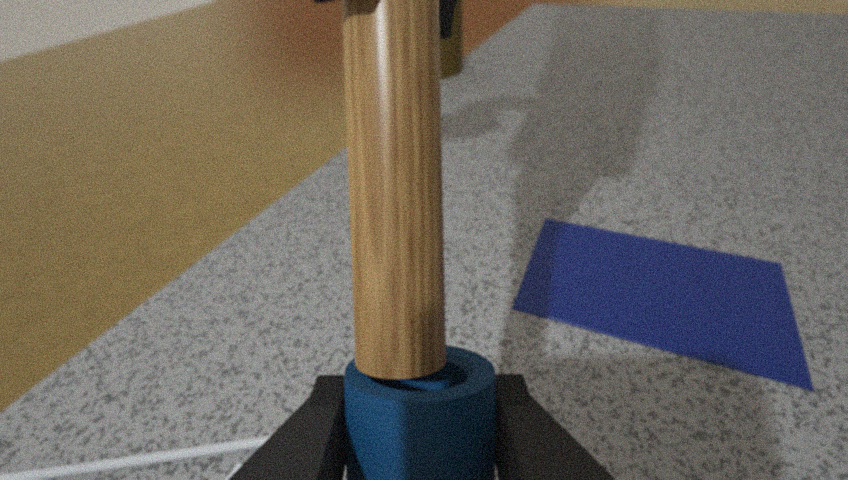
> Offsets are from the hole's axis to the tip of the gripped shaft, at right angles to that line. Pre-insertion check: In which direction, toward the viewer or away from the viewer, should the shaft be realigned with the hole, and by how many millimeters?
Toward the viewer, 1.2 mm
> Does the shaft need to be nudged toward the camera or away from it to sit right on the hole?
Toward it
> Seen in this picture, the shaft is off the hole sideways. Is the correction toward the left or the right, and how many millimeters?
Toward the right, 3.6 mm
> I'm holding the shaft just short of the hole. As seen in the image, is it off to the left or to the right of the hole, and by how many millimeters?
To the left, 3.6 mm
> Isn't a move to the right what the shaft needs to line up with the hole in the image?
Yes
